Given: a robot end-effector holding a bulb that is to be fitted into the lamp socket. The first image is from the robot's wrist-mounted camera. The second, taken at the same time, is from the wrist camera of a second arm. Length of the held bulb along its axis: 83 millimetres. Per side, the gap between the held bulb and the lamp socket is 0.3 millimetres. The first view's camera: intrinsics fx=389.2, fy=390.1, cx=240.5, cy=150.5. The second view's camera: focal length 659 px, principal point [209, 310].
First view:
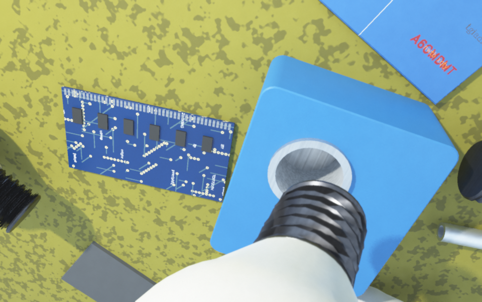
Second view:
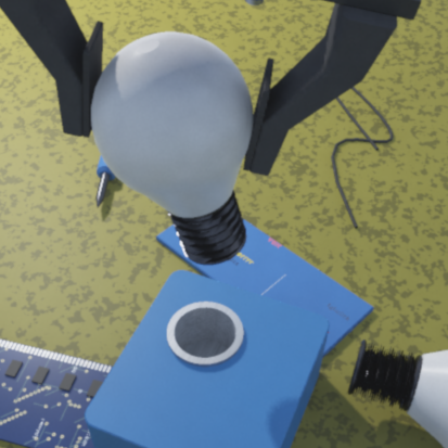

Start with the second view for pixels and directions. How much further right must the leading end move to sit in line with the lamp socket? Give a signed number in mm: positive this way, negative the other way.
-5

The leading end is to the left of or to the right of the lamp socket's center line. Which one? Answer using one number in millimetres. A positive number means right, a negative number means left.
5

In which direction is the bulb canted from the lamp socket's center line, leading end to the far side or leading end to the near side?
near side

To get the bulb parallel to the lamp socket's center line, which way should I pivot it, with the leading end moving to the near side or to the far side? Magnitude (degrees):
far side, 2.5°

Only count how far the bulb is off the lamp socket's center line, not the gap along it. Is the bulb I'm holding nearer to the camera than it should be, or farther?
It's farther than it should be.

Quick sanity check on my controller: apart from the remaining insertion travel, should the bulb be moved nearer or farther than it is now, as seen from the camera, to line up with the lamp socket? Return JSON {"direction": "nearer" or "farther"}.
{"direction": "nearer"}

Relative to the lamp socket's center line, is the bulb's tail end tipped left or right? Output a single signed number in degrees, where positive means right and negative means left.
-13.7

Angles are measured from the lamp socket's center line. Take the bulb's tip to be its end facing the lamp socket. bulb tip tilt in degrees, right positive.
13.7
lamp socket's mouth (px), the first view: [308, 177]
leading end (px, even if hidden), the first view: [321, 216]
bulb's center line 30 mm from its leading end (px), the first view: [289, 295]
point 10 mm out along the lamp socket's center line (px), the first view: [308, 192]
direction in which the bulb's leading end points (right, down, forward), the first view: [0.40, -0.45, 0.80]
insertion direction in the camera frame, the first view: [0.17, -0.49, 0.85]
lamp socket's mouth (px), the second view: [205, 331]
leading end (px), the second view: [215, 242]
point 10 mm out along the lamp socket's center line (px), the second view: [204, 317]
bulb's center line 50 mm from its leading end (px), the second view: [179, 137]
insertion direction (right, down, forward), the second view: [0.01, 0.61, 0.79]
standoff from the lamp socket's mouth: 41 mm
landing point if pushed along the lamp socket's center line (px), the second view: [216, 306]
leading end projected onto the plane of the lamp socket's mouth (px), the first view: [320, 147]

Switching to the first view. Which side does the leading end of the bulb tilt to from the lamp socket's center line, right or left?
right

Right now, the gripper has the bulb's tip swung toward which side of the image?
Right

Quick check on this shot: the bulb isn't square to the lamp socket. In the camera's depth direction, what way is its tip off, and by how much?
Away from the camera, 1.7°

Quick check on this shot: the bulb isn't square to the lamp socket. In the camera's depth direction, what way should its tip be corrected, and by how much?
Toward the camera, 1.7°
